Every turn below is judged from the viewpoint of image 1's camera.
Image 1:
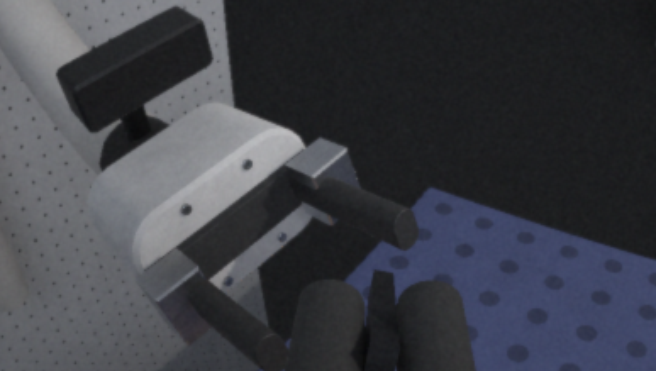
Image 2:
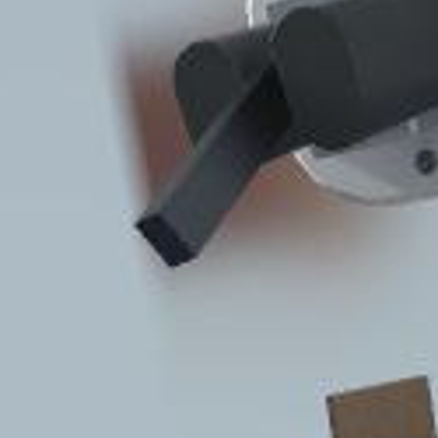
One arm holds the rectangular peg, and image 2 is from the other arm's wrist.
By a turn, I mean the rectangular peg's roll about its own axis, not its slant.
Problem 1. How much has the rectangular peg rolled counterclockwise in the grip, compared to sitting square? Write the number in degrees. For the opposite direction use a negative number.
-11

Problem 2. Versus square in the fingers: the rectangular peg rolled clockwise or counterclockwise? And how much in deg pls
11° clockwise
